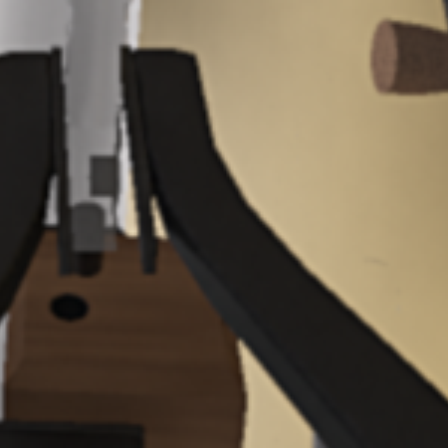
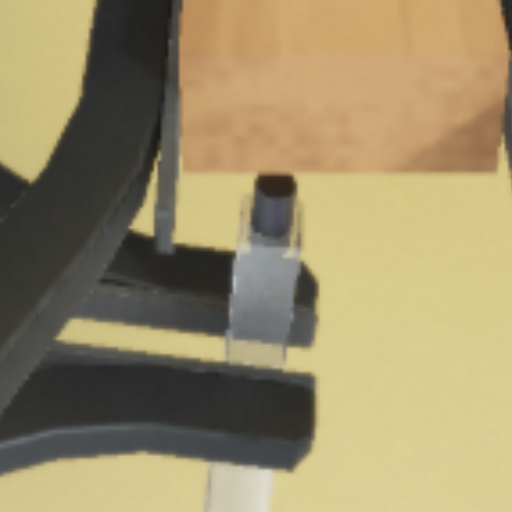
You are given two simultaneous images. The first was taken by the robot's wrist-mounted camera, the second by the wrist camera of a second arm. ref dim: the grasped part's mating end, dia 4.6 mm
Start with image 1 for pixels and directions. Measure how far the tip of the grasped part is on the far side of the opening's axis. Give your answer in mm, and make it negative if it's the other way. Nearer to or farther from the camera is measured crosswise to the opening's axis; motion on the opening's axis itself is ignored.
-3.1
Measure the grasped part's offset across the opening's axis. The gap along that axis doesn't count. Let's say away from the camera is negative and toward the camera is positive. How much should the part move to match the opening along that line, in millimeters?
-3.1 mm
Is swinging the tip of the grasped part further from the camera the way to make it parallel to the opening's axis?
no
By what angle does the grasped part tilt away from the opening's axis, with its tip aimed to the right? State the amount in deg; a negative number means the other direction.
0
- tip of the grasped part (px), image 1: x=85, y=265
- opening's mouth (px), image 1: x=69, y=307
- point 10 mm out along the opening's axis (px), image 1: x=72, y=245
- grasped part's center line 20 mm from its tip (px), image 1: x=91, y=140
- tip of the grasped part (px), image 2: x=276, y=183
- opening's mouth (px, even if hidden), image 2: x=307, y=128
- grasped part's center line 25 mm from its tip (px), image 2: x=256, y=343
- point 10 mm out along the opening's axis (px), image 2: x=306, y=199
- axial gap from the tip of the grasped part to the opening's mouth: 9.5 mm
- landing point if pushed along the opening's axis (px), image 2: x=276, y=116
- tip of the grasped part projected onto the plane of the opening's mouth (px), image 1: x=82, y=324
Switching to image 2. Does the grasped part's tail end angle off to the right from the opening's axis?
no
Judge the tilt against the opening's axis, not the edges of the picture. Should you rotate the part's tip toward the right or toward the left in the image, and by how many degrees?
Toward the left, 5°
